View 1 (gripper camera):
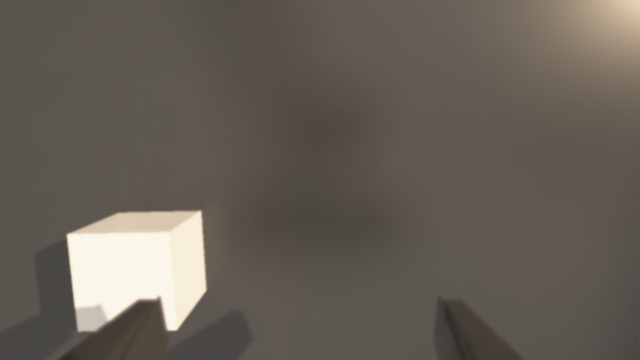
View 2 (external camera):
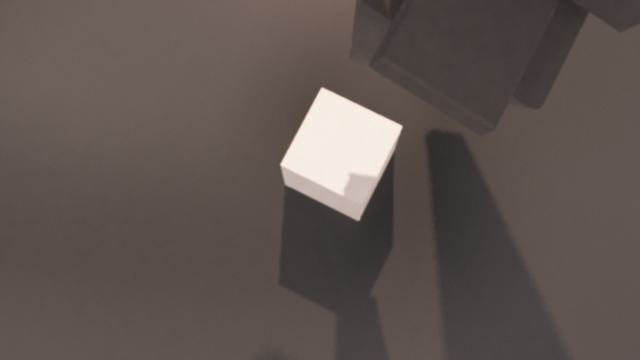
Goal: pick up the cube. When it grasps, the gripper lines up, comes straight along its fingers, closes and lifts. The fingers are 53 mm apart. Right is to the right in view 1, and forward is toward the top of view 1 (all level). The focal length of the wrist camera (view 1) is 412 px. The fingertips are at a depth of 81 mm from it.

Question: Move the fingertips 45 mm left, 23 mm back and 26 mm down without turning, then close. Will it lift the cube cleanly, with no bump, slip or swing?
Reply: No
